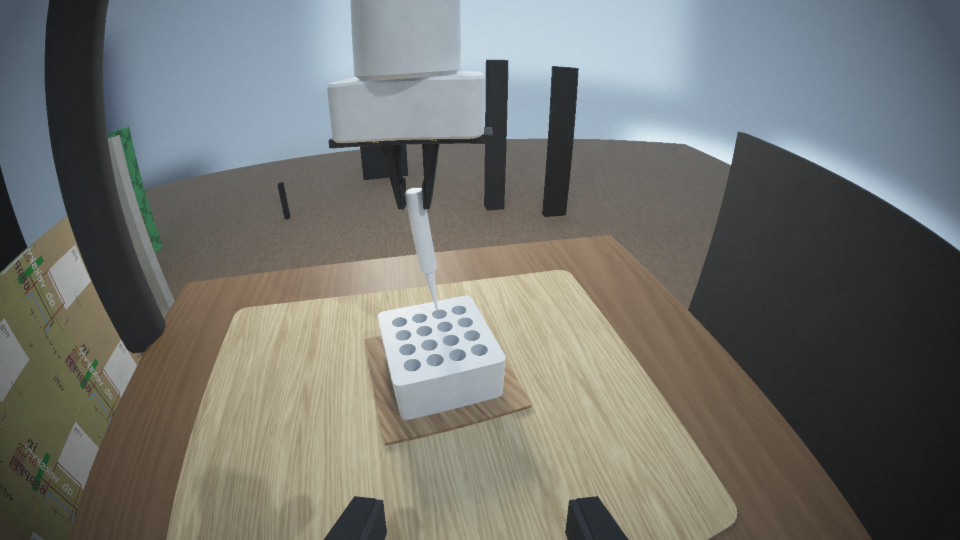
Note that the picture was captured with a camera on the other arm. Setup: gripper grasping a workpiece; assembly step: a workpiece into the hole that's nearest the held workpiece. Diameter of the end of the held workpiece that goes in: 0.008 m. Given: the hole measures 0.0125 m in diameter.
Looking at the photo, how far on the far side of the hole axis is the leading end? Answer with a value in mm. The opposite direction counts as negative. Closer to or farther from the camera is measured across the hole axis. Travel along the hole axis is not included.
-1

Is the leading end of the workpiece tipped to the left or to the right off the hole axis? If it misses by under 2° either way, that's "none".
Right
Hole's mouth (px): (439, 314)
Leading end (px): (436, 309)
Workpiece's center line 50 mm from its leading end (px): (425, 255)
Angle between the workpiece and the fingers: 6°
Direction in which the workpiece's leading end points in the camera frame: [0.10, 0.84, 0.53]
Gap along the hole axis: 6 mm
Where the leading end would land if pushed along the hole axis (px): (437, 315)
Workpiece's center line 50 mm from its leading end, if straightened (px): (433, 254)
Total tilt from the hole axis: 6°
